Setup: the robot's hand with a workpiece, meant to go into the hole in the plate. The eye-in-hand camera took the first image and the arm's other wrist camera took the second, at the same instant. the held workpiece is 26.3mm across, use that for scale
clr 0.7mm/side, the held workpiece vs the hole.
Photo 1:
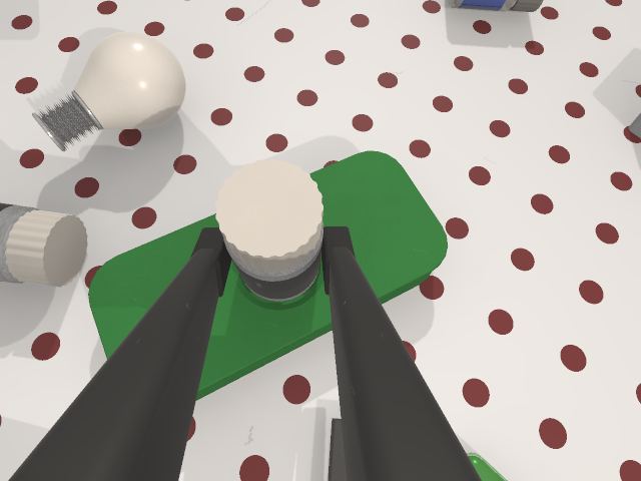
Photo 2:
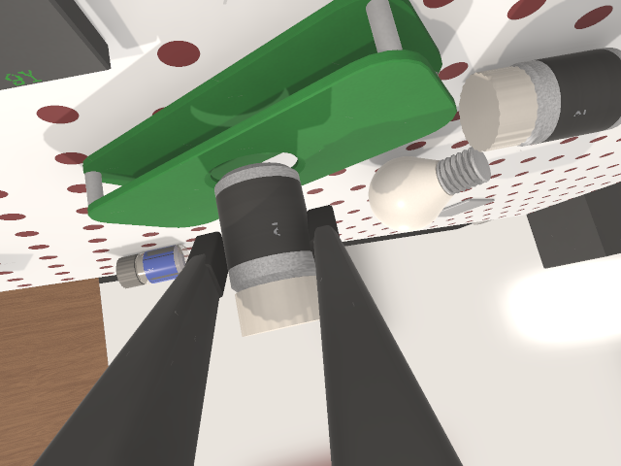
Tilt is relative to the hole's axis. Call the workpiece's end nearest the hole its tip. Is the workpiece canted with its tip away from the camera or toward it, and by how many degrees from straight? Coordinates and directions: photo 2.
Tip away from the camera, 2.1°
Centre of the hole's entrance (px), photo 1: (279, 263)
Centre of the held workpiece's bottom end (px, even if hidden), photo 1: (279, 263)
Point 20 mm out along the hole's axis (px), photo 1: (276, 241)
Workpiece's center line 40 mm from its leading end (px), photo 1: (271, 216)
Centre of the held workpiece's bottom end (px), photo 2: (256, 177)
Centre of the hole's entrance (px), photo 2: (255, 173)
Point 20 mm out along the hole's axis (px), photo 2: (268, 235)
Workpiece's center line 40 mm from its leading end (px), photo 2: (281, 305)
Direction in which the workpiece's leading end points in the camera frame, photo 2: [-0.21, -0.95, 0.23]
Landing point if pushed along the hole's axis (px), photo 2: (255, 173)
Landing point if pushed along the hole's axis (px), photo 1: (280, 264)
